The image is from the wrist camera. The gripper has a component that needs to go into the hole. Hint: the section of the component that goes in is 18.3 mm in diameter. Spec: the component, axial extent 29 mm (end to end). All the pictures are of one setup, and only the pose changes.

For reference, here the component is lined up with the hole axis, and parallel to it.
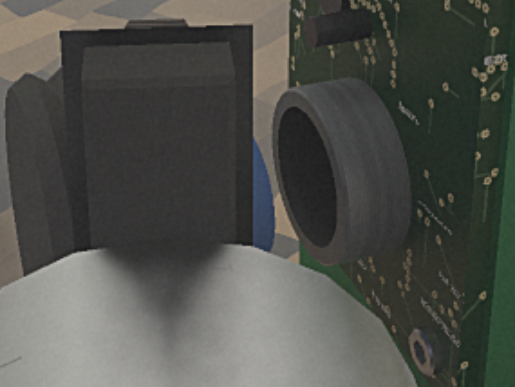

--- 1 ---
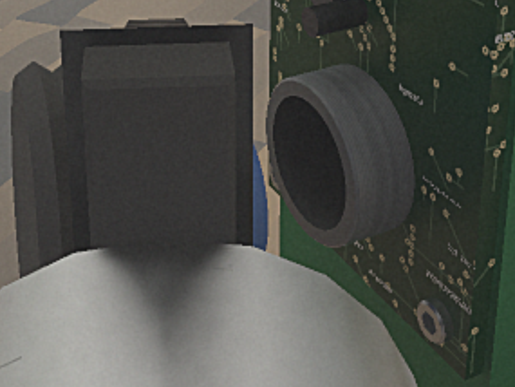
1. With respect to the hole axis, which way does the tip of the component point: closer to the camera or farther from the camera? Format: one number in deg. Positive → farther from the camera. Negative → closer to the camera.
-7.4
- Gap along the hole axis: 11.2 mm

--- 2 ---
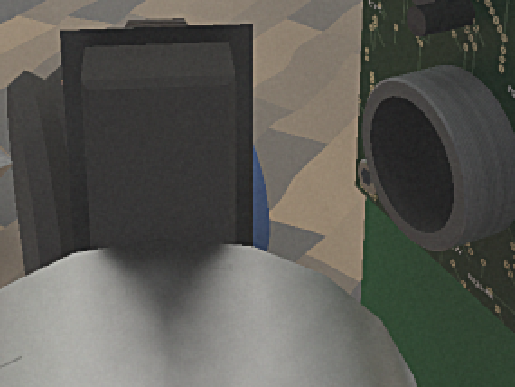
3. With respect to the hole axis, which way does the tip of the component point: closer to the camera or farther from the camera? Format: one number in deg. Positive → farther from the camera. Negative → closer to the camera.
-7.2
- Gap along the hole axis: 22.7 mm

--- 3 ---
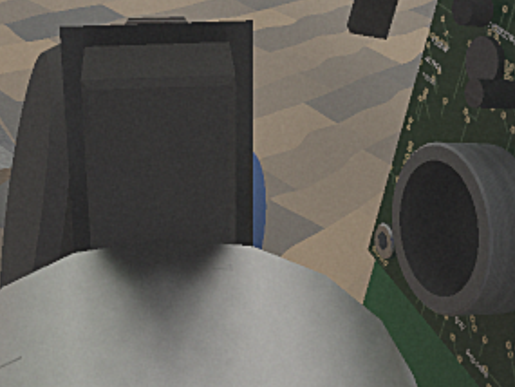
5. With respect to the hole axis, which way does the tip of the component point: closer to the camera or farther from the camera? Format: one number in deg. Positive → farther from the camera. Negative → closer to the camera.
-6.2
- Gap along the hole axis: 30.6 mm

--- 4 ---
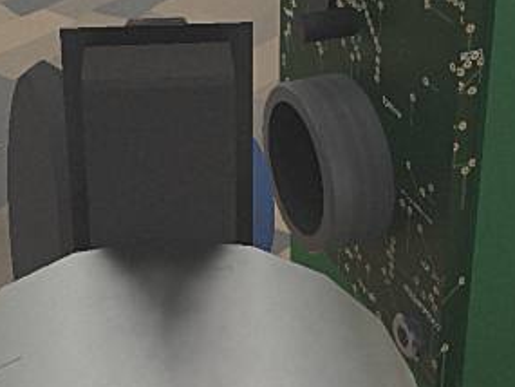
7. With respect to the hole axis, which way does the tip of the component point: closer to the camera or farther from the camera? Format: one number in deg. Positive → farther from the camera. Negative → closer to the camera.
3.3
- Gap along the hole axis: 9.0 mm

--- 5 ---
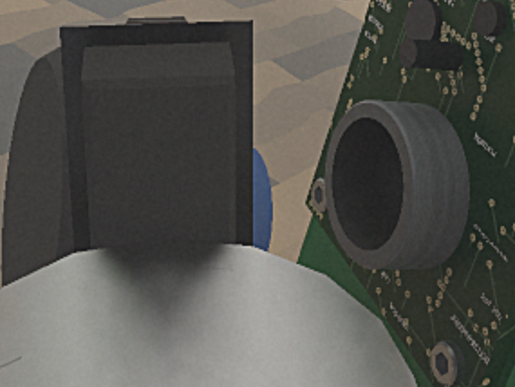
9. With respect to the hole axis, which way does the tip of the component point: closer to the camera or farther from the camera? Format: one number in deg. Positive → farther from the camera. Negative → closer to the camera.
-3.7
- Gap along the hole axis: 21.1 mm
